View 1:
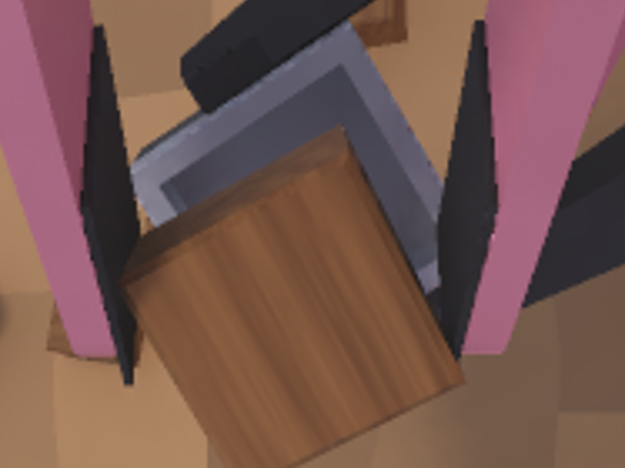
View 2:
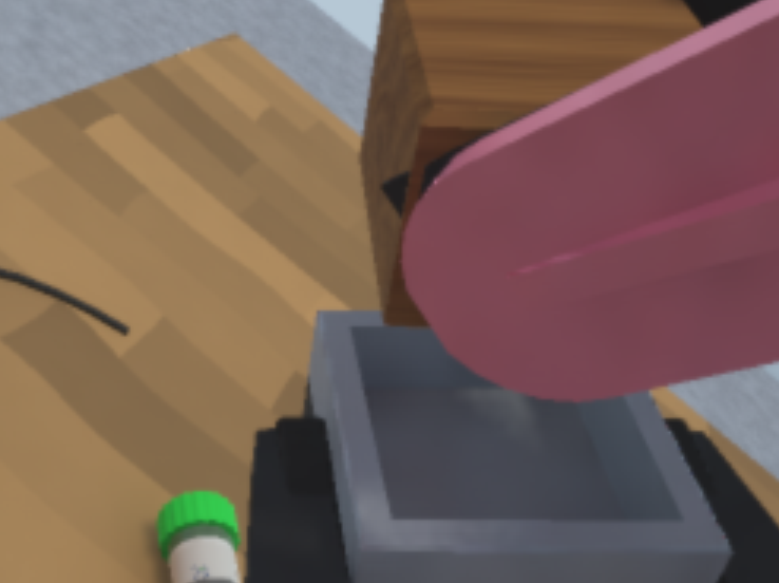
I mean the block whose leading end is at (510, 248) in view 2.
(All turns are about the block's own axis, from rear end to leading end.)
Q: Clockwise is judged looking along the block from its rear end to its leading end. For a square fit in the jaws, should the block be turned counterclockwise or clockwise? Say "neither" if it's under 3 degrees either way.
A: clockwise
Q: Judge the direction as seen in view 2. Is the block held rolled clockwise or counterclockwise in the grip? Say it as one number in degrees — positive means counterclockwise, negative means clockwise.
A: 28
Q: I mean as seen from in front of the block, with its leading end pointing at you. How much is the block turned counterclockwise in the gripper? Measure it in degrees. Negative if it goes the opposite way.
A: -28
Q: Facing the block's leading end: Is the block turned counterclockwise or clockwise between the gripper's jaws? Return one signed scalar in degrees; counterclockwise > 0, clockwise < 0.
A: -28
